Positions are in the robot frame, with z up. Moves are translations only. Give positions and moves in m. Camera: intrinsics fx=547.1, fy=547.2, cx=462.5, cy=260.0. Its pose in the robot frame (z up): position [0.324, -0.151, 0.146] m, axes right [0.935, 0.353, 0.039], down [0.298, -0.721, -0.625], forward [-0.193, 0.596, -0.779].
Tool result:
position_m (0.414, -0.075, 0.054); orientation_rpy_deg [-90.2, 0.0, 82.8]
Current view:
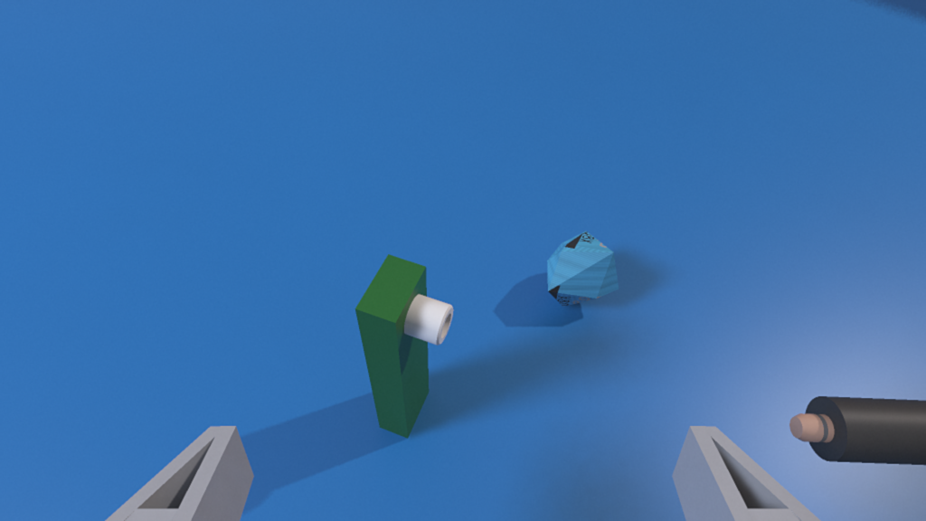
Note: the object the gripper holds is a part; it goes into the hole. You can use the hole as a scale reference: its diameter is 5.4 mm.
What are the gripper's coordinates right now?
(0.414, -0.075, 0.054)
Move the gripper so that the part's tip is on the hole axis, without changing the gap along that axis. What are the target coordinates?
(0.414, -0.076, 0.049)
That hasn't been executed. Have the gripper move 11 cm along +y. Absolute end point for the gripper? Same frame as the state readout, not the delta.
(0.414, 0.035, 0.054)
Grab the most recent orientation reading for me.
[-90.2, 0.0, 82.8]
